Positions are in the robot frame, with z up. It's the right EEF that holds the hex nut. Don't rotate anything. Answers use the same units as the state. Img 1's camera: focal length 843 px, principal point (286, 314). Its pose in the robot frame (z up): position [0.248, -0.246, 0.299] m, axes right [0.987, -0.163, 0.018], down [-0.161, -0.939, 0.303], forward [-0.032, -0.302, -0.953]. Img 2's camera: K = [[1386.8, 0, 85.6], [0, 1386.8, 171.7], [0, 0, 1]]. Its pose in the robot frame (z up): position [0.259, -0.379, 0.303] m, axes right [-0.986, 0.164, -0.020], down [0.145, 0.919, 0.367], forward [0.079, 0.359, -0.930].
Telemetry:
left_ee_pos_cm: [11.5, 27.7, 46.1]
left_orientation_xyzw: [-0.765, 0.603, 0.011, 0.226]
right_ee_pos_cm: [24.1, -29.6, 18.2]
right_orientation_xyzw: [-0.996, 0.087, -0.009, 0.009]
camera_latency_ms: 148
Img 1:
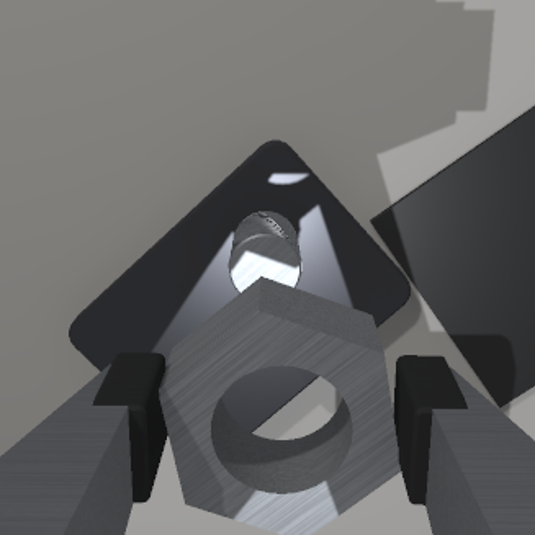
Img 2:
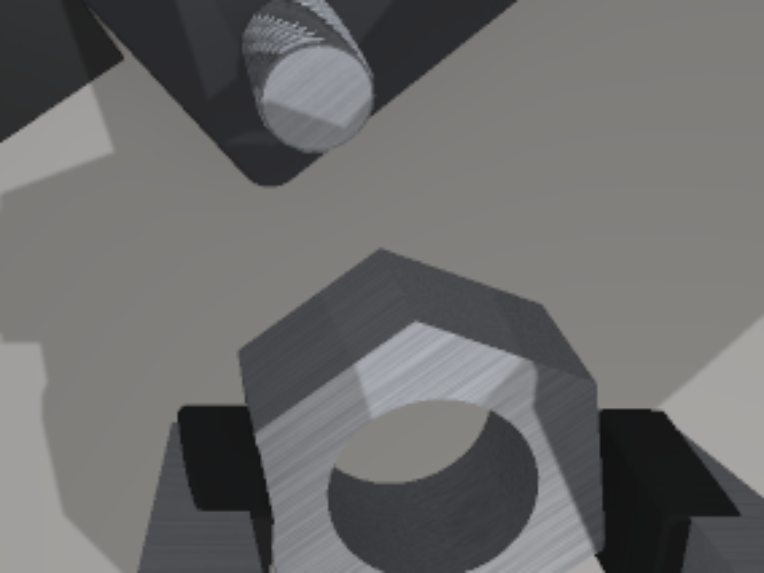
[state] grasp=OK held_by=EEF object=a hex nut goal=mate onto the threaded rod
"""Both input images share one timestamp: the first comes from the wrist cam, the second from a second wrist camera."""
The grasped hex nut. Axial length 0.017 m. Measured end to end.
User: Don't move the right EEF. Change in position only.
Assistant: [0.0, 0.0, 0.0]

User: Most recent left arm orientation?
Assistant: [-0.765, 0.603, 0.011, 0.226]
